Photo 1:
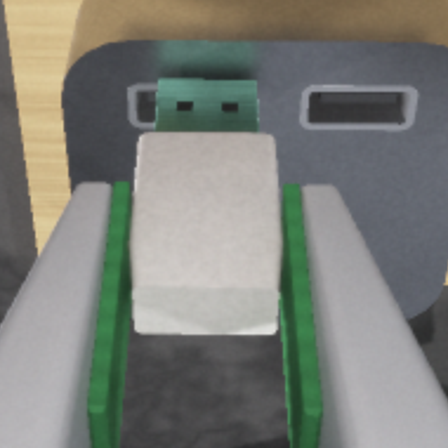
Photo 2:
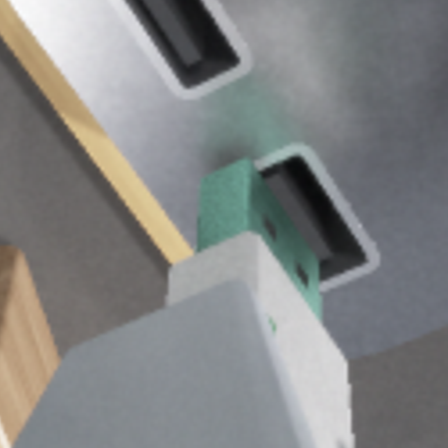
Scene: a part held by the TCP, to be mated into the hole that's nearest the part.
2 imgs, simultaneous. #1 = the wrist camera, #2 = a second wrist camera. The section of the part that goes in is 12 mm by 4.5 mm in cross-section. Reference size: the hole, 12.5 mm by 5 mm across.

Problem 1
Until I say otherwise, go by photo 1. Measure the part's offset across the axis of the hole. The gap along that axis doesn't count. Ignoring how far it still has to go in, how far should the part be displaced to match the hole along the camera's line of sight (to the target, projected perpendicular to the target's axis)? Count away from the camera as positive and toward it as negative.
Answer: +3 mm
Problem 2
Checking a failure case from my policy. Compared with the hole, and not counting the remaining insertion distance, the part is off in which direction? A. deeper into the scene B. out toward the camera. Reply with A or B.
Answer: B
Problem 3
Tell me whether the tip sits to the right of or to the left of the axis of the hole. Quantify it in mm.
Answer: 3 mm right
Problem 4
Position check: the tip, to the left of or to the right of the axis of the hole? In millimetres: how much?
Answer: 3 mm right
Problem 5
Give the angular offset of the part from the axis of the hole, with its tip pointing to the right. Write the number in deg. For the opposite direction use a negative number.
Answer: 0
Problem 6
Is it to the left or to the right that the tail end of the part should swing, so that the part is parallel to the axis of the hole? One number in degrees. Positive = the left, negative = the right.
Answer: 0
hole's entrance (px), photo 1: [185, 106]
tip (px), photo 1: [207, 93]
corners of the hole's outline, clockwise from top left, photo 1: [135, 90], [235, 90], [234, 122], [136, 121]
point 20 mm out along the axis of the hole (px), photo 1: [181, 216]
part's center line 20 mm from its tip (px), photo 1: [206, 204]
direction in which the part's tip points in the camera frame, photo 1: [0.02, -0.59, 0.80]
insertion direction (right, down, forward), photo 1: [0.02, -0.59, 0.80]
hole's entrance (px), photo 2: [309, 219]
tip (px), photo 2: [260, 219]
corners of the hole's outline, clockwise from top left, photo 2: [244, 177], [300, 151], [371, 261], [317, 283]
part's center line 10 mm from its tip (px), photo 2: [260, 297]
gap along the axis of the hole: 1 mm
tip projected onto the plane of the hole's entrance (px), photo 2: [260, 210]
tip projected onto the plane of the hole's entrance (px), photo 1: [207, 87]
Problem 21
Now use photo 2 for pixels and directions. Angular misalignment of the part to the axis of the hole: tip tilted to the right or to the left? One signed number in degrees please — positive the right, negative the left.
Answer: 0
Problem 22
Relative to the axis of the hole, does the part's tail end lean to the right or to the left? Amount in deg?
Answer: 0°
